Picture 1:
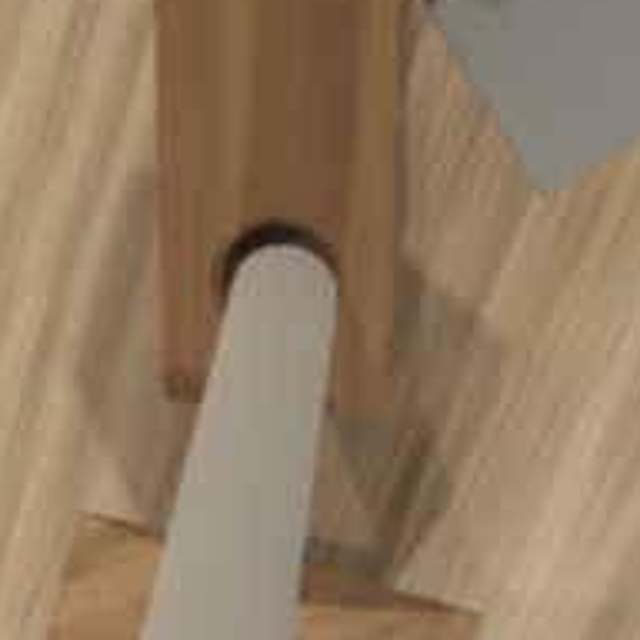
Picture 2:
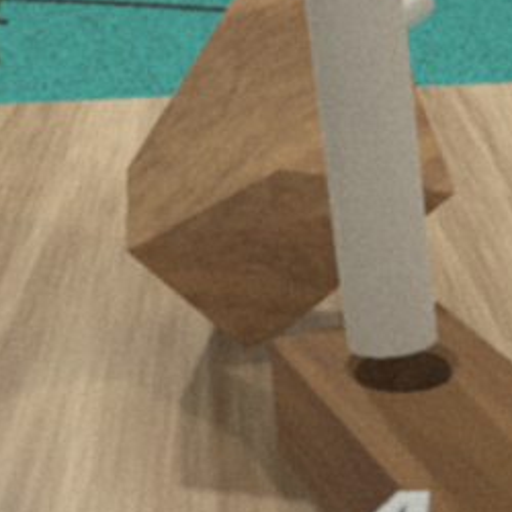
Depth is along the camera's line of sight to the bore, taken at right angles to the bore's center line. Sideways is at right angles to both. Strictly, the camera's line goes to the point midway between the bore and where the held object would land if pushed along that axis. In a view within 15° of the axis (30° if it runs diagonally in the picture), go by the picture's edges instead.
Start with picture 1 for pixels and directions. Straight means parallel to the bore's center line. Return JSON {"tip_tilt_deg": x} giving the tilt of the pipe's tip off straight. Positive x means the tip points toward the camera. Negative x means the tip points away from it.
{"tip_tilt_deg": 9}
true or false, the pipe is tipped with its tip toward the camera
true
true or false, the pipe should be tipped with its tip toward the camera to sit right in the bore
false
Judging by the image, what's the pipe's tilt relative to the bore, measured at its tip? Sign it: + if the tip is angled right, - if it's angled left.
-4°
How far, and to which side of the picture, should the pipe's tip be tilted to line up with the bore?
4° to the right
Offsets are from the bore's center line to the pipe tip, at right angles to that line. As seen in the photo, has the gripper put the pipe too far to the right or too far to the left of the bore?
It has put it too far to the right.
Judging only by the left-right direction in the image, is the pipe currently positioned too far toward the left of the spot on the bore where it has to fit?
No
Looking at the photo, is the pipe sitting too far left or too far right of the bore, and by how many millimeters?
Too far right, 1 mm
